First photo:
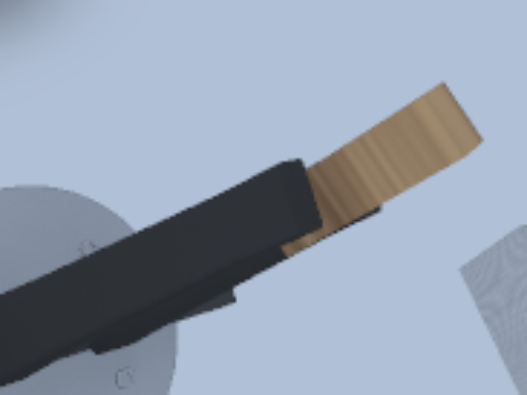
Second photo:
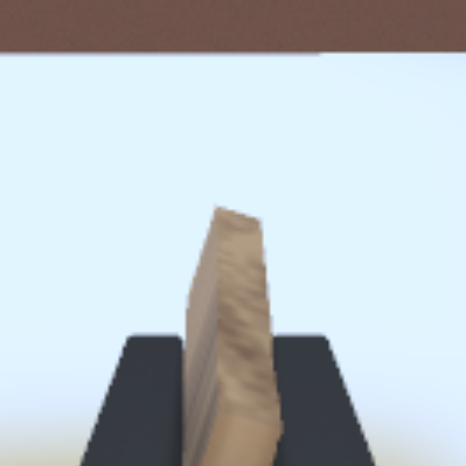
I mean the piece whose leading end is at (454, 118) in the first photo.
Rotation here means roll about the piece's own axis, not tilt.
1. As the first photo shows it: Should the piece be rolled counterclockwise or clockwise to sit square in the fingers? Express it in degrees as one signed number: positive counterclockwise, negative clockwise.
-18
